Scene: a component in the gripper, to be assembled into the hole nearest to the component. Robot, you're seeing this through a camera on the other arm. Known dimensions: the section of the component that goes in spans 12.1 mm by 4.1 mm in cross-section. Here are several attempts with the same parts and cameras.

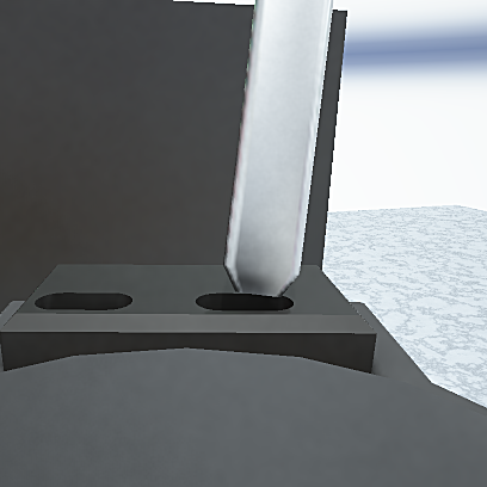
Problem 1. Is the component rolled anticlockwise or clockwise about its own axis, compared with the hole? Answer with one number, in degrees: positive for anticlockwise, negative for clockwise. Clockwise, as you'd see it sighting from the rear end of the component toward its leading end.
-1.0
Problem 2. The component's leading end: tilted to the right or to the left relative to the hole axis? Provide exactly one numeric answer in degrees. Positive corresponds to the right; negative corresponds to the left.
-4.1

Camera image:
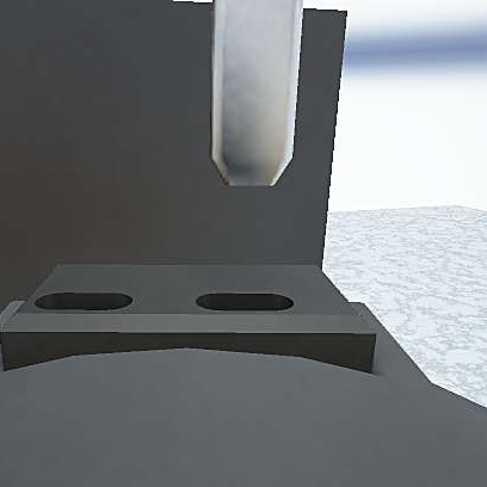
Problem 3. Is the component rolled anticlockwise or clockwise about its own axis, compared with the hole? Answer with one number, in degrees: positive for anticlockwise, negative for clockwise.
0.0
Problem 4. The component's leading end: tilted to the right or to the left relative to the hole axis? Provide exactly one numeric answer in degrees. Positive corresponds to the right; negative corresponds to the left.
0.0
